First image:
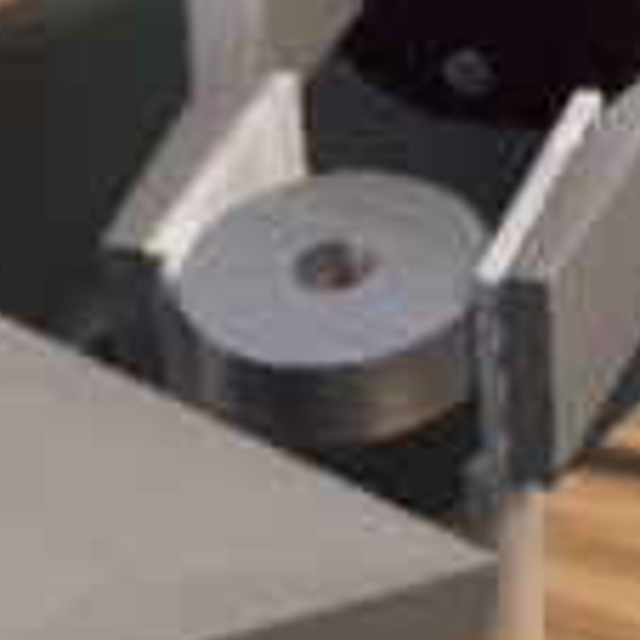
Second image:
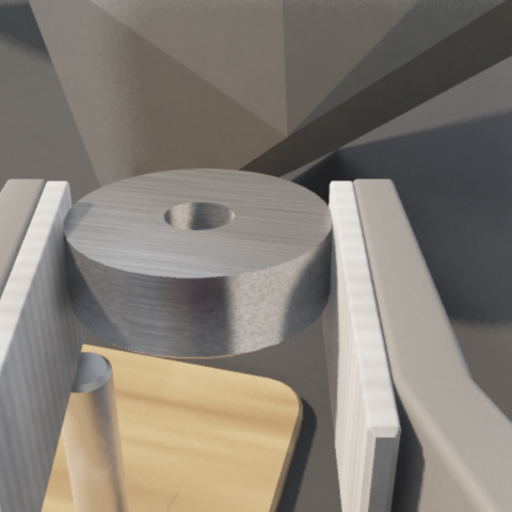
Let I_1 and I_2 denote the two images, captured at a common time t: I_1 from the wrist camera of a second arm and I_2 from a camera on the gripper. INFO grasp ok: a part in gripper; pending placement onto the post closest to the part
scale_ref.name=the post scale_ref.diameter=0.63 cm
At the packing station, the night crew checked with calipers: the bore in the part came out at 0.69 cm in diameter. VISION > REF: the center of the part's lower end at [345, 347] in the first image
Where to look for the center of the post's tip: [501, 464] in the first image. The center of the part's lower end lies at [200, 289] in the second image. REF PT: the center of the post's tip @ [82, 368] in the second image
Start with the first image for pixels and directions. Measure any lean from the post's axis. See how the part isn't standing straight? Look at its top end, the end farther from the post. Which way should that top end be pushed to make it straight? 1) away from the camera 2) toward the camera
1
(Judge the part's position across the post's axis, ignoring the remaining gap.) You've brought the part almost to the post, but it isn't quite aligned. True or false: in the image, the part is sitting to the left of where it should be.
True
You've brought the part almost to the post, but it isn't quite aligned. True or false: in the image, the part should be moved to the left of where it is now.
False
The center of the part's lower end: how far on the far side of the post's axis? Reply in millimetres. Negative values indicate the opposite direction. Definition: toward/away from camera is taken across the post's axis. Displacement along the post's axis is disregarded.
+3.5
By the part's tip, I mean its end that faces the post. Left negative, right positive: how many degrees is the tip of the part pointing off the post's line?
3°
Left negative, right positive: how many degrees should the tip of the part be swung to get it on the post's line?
-3°
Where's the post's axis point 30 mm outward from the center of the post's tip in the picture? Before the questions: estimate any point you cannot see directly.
[486, 130]
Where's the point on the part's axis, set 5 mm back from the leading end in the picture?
[338, 298]
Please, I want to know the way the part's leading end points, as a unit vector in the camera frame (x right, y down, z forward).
[0.11, 0.63, 0.77]
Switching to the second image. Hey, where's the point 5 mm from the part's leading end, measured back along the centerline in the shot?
[199, 245]
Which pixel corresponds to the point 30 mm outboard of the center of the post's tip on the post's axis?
[45, 117]
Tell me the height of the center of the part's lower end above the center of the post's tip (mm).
10.2
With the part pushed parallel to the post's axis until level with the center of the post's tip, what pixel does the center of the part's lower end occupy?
[203, 363]
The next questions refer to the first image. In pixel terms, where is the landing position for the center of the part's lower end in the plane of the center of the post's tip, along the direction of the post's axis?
[354, 453]
